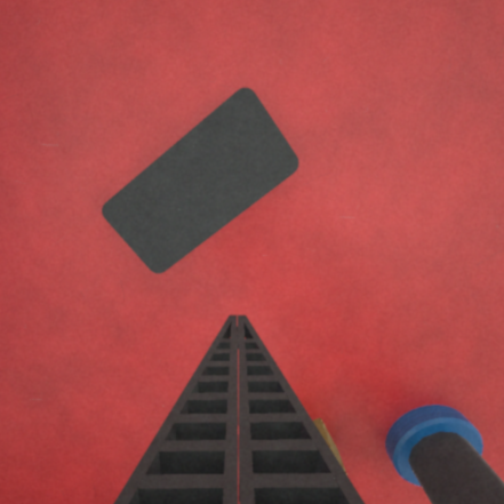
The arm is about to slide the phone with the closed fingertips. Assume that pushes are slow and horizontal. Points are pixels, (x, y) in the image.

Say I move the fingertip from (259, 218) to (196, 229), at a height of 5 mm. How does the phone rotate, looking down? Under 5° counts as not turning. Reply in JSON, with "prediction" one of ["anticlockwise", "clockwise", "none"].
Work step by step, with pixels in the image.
In the image, it goes mostly left.
The center of mass is at (199, 188).
The push's line passes below the center of mass.
Pushing left, below the center of mass, turns it clockwise.
Answer: {"prediction": "clockwise"}
